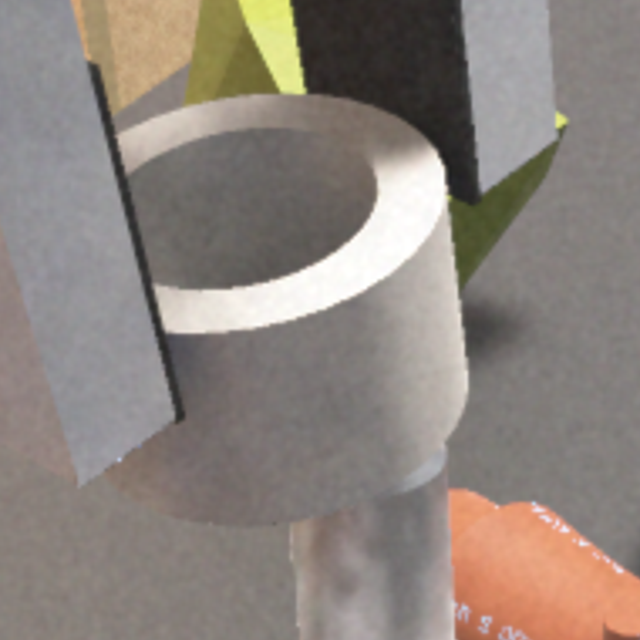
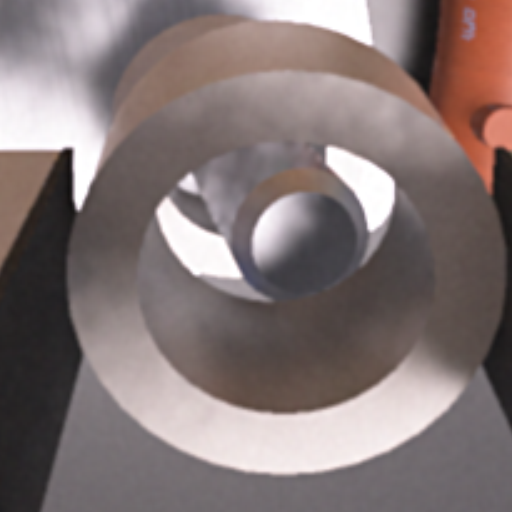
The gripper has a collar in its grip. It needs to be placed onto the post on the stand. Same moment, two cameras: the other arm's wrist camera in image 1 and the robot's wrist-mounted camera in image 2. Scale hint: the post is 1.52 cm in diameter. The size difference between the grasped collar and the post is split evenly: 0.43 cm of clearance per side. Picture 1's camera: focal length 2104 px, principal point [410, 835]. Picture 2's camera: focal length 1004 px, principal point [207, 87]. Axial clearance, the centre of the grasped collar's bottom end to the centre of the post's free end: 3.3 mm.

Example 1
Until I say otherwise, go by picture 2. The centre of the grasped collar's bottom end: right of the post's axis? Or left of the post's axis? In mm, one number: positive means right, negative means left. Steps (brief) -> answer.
Leading end at [274, 192], post at [305, 243]
Gap along the axis ≈ 3.3 mm
Pushed straight on, it lands at [267, 182]
Its miss has a component of 38.6 px left
Scale that way ≈ 9.45 px/mm
Offset = 38.6 / 9.45 = 4.1 mm
Final answer: -4.1

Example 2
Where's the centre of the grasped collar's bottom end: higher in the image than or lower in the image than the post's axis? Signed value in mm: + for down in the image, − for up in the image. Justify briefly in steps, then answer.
Leading end at [274, 192], post at [305, 243]
Gap along the axis ≈ 3.3 mm
Pushed straight on, it lands at [267, 182]
Its miss has a component of 62.1 px up in the image
Scale that way ≈ 9.25 px/mm
Offset = 62.1 / 9.25 = 6.7 mm
Final answer: -6.7

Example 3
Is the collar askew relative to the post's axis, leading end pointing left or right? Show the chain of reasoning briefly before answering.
Leading end at [274, 192]
20 mm back along its center line: [285, 281]
If it were straight, that would be at [327, 264]
The difference has a component of 40.8 px left
At about 12.18 px/mm, that's 40.8 / 12.18 = 3.3 mm
Its rear end leans asin(3.3 / 20) = 9° that way, so its leading end points right
Final answer: right

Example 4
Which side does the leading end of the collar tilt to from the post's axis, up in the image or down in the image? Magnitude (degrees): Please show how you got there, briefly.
Leading end at [274, 192]
20 mm back along its center line: [285, 281]
If it were straight, that would be at [327, 264]
The difference has a component of 16.4 px down in the image
At about 11.81 px/mm, that's 16.4 / 11.81 = 1.4 mm
Its rear end leans asin(1.4 / 20) = 4° that way, so its leading end points up in the image
Final answer: 4 degrees up

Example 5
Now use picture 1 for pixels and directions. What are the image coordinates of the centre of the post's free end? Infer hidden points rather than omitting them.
[363, 438]

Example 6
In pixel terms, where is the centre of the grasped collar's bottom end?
[277, 400]

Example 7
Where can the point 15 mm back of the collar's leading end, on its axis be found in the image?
[248, 259]

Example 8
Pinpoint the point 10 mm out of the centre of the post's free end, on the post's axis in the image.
[355, 337]

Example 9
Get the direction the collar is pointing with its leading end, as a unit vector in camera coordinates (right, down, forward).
[0.12, 0.65, 0.75]

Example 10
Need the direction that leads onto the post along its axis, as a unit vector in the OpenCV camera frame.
[0.05, 0.77, 0.63]

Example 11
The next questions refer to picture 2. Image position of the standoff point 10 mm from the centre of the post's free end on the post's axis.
[330, 278]

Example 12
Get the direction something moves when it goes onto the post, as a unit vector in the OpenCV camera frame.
[-0.15, -0.19, 0.97]

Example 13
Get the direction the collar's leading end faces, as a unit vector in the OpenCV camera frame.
[0.02, -0.26, 0.97]

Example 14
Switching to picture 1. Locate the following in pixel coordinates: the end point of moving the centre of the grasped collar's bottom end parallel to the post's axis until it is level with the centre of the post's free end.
[280, 432]
